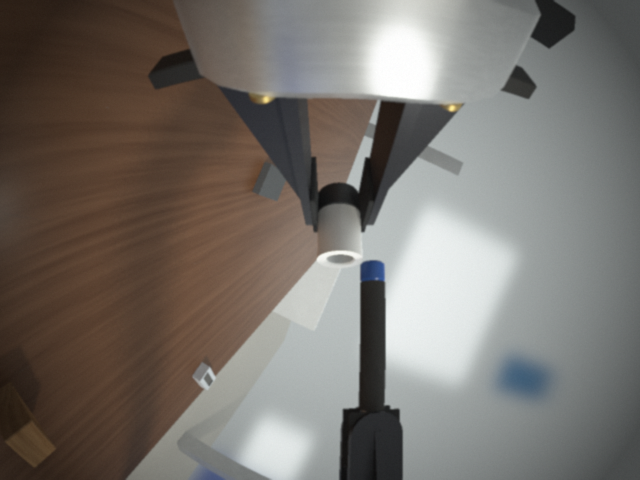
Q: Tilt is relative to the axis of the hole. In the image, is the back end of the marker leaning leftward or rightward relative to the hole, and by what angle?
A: Leftward, 2°

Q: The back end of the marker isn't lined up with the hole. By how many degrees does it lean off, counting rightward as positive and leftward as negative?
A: -2°

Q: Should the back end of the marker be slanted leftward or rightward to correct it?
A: It should be slanted rightward.

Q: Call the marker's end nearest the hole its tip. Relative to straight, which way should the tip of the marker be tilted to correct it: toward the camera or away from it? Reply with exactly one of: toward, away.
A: away

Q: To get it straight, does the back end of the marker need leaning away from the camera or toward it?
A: Toward the camera

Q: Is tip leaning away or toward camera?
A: toward

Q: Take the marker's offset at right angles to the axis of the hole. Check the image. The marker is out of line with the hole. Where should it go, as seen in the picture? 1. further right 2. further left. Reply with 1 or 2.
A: 2

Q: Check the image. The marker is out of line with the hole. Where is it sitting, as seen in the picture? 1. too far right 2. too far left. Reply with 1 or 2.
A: 1

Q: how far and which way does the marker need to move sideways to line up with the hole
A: 15 mm left

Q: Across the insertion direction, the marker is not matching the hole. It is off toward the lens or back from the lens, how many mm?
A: Back from the lens, 4 mm.

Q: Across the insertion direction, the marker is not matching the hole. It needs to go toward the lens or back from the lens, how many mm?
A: Toward the lens, 4 mm.
